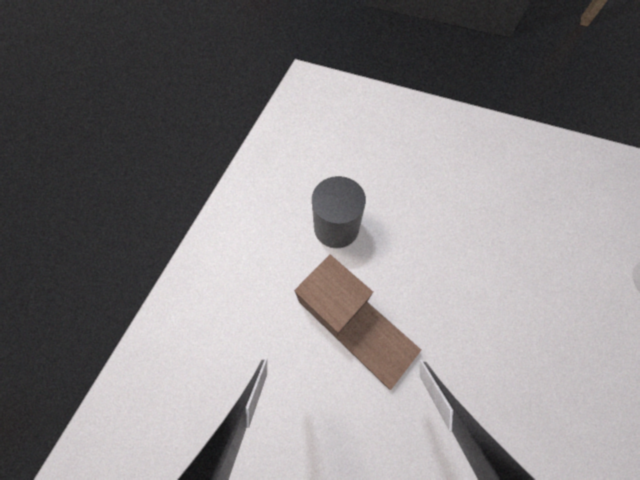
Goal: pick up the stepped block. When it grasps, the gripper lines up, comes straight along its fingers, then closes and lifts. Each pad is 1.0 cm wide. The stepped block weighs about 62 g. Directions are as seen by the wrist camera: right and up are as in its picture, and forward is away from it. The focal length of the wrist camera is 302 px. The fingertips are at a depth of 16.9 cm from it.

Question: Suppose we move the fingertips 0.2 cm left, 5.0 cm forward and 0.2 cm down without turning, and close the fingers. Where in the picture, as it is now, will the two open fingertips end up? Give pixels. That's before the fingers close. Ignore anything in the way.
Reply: [276, 340] and [394, 341]

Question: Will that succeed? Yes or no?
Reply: No

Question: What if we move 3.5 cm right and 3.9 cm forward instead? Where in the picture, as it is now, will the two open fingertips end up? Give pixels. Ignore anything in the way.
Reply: [327, 342] and [451, 344]

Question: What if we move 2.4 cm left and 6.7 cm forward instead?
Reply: [251, 330] and [360, 331]
